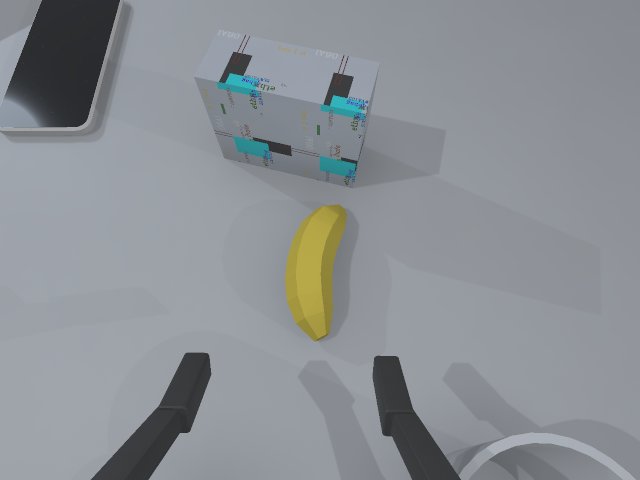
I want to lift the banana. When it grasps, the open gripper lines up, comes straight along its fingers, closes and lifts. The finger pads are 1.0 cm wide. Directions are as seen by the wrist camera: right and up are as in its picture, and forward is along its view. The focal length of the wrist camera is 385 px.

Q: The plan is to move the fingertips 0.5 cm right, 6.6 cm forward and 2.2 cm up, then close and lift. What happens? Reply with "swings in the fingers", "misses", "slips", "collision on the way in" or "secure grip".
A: secure grip

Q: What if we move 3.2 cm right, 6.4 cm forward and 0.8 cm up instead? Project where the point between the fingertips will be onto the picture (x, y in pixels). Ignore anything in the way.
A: (353, 316)

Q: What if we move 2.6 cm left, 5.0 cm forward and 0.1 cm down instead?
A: (251, 338)

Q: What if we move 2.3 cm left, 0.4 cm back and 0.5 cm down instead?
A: (236, 379)

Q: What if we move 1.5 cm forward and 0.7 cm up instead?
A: (294, 338)

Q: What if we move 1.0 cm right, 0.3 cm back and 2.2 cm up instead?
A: (316, 315)

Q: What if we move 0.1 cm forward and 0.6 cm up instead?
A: (292, 350)

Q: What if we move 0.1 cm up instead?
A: (291, 362)

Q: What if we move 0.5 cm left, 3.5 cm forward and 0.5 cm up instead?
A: (286, 333)
